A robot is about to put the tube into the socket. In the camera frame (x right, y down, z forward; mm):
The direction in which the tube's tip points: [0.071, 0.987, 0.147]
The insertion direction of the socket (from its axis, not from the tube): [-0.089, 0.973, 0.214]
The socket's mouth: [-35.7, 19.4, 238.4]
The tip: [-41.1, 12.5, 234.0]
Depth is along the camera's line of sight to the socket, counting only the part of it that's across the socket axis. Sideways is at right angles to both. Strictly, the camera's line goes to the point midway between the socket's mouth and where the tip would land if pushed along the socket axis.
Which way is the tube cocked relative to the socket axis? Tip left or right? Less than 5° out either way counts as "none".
Right
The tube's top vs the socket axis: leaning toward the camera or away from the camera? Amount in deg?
5° away
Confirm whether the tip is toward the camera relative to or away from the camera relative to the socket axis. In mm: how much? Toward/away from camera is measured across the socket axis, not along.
1.9 mm toward
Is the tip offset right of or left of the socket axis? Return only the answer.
Left
